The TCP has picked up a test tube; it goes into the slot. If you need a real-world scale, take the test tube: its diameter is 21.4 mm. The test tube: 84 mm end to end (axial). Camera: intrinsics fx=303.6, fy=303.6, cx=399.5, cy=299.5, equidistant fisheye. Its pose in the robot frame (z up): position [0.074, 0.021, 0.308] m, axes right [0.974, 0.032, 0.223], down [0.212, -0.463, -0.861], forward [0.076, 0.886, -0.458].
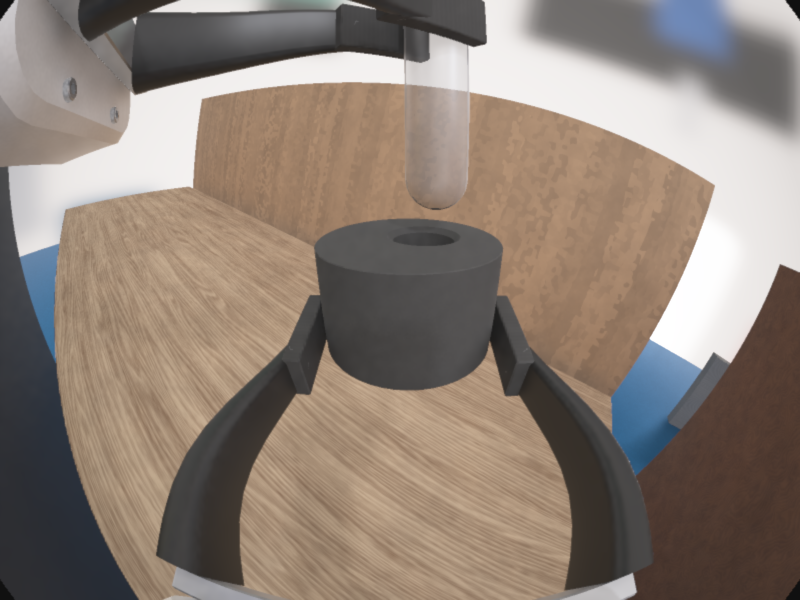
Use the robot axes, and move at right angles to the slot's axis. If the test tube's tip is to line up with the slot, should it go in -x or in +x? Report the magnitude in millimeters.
4 mm -x
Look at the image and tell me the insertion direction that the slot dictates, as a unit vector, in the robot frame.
[0.23, 0.00, -0.97]
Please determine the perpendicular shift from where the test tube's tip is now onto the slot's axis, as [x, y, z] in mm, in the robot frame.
[-4.0, -1.0, -1.0]
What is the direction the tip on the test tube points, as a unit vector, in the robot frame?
[0.23, 0.00, -0.97]
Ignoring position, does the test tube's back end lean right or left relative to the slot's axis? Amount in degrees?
0.0°
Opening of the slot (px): (423, 235)
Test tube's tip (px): (435, 208)
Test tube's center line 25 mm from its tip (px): (436, 138)
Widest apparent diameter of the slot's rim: 62 px
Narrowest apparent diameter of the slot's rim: 16 px
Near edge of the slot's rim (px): (422, 244)
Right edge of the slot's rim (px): (454, 236)
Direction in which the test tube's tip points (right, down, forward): [0.01, 0.89, 0.46]
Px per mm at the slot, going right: 2.8
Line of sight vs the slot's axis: 74.7°
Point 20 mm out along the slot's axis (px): (424, 179)
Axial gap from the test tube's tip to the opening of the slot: 9 mm
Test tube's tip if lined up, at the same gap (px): (424, 209)
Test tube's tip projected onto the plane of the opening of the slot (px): (435, 234)
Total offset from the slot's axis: 4 mm
